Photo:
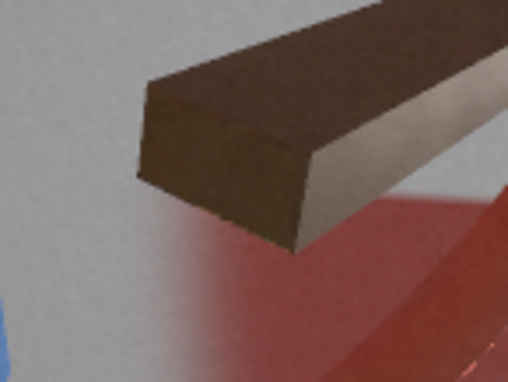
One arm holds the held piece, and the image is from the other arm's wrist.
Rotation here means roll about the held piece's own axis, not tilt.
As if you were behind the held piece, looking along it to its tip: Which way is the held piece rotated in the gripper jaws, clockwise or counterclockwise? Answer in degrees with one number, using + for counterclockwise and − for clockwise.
31.1

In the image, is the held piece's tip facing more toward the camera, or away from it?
toward

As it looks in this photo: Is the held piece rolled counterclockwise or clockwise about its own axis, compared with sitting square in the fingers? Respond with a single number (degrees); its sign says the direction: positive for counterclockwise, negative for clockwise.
-31.1
